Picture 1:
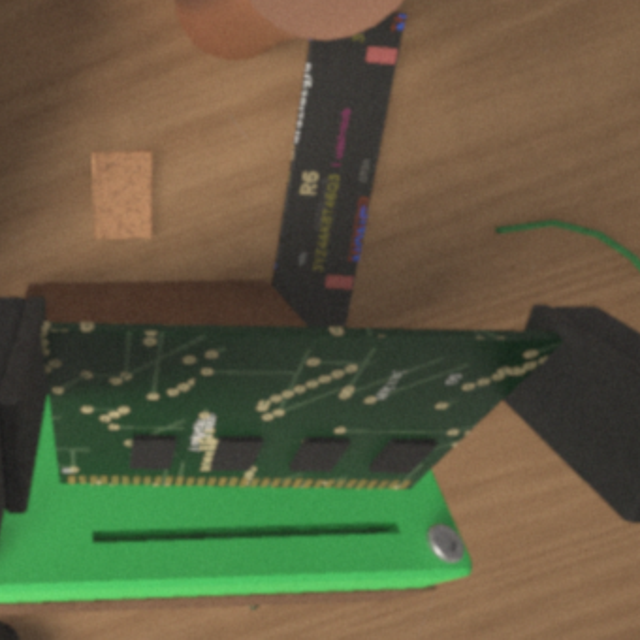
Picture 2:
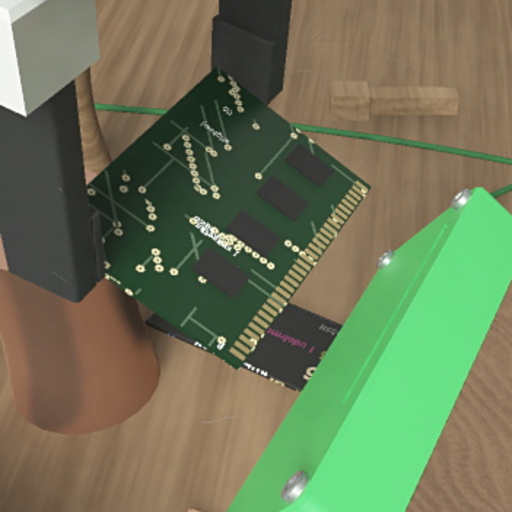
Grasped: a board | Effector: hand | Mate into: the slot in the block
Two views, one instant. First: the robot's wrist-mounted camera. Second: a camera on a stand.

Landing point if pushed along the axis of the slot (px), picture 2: (379, 328)
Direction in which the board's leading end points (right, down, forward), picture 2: [0.78, 0.60, 0.19]
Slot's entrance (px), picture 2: (399, 305)
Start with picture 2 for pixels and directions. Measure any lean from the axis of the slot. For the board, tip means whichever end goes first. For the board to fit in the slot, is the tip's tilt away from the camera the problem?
No
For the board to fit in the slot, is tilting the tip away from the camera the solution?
Yes
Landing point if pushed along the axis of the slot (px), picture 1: (215, 508)
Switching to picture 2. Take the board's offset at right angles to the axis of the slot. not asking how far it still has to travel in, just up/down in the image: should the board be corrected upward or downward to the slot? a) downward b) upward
b
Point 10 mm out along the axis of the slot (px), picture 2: (369, 278)
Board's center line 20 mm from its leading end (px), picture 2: (241, 217)
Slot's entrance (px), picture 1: (246, 532)
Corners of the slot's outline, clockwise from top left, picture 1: (95, 531), (392, 521), (397, 533), (95, 543)
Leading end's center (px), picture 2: (311, 269)
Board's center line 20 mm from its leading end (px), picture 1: (255, 433)
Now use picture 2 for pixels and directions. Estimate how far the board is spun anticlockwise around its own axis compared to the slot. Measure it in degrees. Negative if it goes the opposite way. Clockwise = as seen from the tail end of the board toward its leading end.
-2
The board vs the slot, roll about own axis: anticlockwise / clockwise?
Clockwise
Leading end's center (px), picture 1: (234, 482)
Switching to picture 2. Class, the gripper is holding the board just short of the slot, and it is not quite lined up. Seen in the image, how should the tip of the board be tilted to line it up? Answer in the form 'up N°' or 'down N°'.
down 4°
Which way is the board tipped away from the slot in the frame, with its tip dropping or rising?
rising
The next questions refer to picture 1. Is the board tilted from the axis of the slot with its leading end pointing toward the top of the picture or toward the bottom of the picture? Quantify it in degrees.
7° down
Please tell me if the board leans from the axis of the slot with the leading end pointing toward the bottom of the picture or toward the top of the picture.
Down
